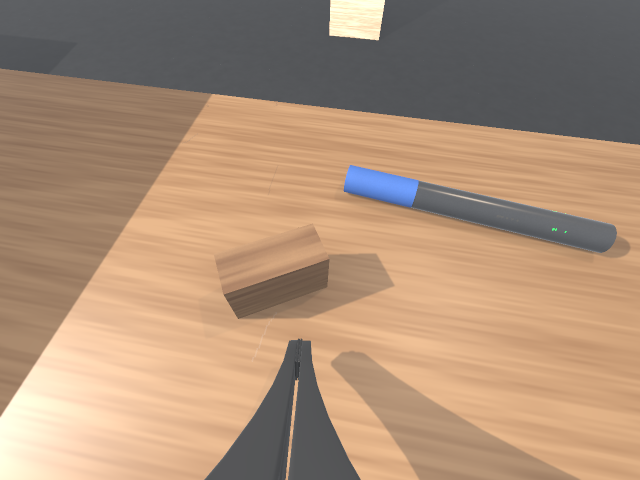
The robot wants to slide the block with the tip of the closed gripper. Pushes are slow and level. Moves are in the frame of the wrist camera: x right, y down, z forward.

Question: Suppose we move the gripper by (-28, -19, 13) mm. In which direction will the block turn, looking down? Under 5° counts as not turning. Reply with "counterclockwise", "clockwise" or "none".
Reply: clockwise
